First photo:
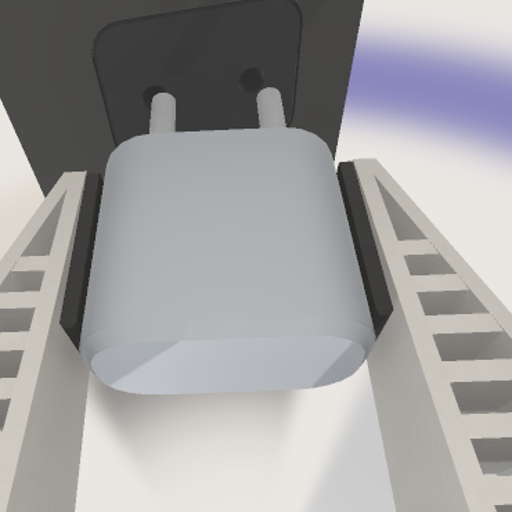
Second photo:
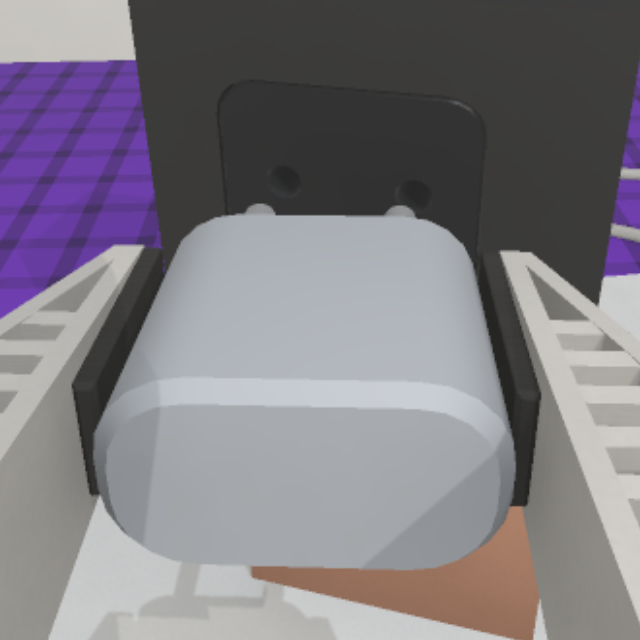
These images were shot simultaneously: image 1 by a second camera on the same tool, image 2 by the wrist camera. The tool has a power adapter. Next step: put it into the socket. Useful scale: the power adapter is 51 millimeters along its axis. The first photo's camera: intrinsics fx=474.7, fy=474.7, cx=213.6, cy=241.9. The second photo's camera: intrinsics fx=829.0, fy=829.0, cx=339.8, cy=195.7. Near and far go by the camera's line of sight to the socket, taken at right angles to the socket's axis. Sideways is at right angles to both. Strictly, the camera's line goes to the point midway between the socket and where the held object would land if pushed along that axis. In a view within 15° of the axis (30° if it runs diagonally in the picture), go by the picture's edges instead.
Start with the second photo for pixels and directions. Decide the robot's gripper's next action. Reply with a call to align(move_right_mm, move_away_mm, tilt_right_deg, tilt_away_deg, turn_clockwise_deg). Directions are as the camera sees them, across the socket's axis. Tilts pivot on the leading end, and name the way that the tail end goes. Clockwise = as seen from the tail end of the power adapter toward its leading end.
align(0.3, -1.7, -10, 10, 0)

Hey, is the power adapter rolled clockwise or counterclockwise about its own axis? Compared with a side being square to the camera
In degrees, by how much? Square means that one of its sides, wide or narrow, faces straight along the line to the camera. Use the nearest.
Counterclockwise, 5.6°
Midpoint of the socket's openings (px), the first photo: x=204, y=89
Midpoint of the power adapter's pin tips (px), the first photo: x=216, y=98
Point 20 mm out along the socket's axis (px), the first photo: x=232, y=153
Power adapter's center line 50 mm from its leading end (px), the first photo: x=227, y=362
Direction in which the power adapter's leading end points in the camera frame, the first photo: [-0.02, -0.81, 0.58]
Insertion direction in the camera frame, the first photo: [-0.25, -0.73, 0.63]
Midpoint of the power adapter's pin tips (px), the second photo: x=330, y=217
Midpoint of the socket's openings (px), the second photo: x=347, y=189
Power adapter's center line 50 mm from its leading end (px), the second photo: x=302, y=483
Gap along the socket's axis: 0.58 cm
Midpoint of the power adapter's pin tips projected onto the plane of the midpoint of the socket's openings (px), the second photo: x=341, y=197
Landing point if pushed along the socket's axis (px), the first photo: x=208, y=81
